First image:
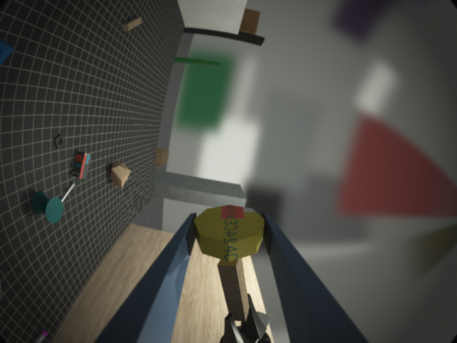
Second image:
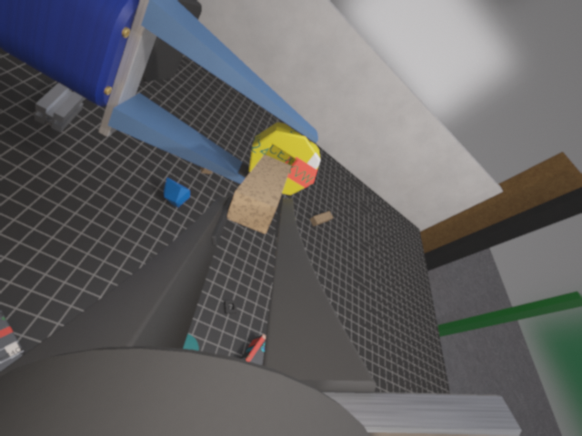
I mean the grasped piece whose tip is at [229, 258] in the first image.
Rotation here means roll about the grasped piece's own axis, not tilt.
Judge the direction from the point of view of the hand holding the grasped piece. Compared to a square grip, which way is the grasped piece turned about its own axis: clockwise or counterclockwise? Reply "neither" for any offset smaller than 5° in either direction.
Clockwise
